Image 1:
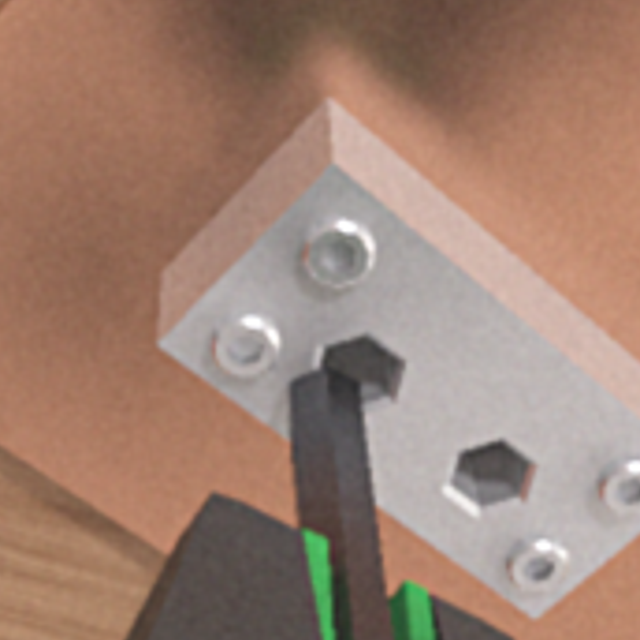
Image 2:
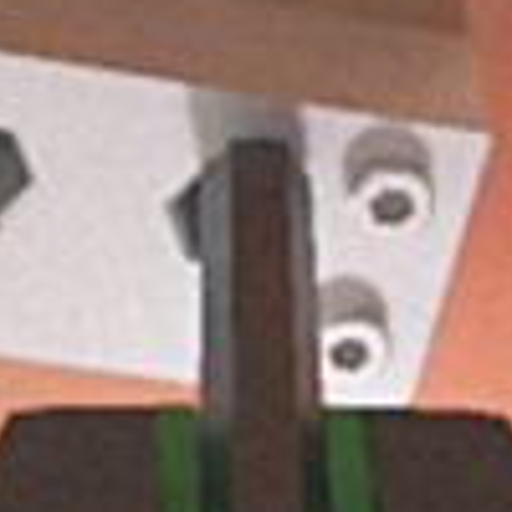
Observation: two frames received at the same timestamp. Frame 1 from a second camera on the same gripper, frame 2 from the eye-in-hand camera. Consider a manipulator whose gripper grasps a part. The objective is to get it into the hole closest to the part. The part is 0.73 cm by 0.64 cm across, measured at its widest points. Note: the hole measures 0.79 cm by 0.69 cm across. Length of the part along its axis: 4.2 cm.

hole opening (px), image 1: (356, 376)
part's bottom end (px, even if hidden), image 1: (323, 396)
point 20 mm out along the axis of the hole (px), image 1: (367, 508)
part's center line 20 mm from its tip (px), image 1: (337, 534)
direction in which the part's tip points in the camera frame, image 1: [-0.10, -0.63, 0.77]
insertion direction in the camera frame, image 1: [-0.07, -0.62, 0.78]
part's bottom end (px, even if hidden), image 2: (256, 177)
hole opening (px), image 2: (231, 216)
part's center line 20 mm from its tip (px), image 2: (260, 356)
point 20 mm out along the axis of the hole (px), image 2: (244, 398)
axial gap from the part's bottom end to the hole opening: 0.3 mm
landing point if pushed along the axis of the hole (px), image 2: (256, 175)
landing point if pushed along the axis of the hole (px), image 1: (323, 394)

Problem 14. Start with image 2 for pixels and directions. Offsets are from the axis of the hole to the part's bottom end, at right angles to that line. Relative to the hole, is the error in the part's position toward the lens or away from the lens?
Toward the lens

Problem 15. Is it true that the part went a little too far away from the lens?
No

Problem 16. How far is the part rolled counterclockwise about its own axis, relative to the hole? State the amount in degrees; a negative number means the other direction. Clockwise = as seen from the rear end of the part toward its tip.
10

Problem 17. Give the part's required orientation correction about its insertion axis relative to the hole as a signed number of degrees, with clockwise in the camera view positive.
10°

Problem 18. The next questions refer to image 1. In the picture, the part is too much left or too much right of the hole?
Too much left

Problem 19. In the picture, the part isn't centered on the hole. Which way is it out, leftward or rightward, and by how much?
Leftward, 3.1 mm
